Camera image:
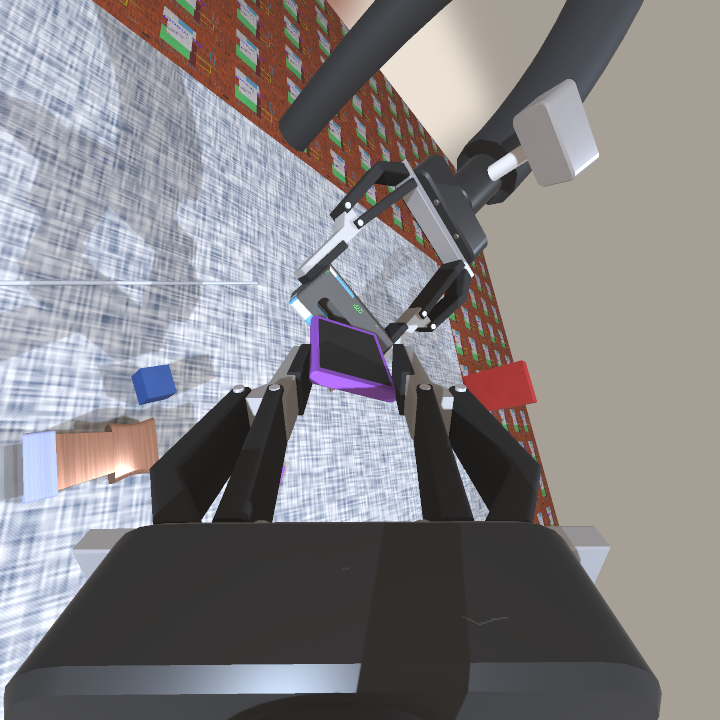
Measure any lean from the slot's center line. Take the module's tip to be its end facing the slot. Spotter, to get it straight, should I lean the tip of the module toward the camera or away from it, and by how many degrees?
Away from the camera, 8°
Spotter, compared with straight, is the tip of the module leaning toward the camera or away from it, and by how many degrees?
Toward the camera, 8°
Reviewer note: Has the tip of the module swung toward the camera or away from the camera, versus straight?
The tip has swung 8° toward the camera.
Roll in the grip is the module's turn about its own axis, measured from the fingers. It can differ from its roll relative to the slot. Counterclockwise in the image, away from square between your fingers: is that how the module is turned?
No
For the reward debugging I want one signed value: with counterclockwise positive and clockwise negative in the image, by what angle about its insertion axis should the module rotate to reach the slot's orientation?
-30°
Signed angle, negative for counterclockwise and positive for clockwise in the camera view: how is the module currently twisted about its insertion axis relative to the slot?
-30°
